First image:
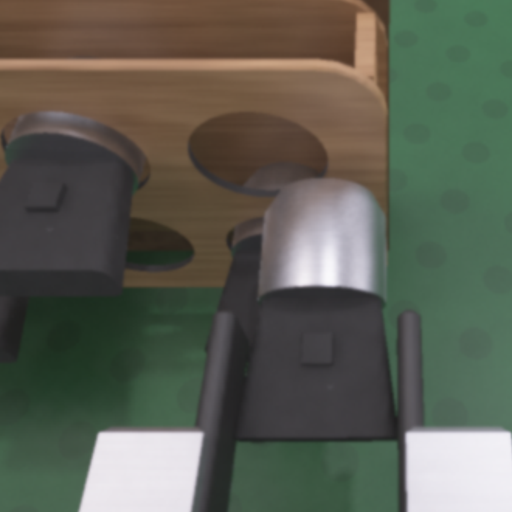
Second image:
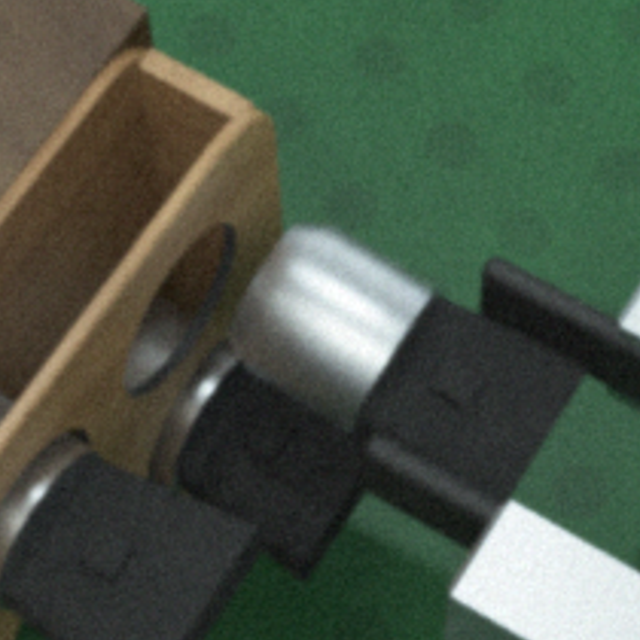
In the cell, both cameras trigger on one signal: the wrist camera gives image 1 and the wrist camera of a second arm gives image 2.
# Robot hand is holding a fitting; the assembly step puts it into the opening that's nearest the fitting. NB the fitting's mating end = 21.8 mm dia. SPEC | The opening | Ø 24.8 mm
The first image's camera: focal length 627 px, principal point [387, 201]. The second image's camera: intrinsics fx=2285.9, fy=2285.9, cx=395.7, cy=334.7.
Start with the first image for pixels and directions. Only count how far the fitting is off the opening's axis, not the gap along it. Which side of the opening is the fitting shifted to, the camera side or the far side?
The far side, 5 mm.

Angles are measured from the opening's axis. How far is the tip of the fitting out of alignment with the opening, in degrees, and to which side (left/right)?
2 degrees, left

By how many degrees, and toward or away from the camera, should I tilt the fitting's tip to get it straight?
8 degrees, away from the camera.

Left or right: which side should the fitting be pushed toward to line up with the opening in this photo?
left
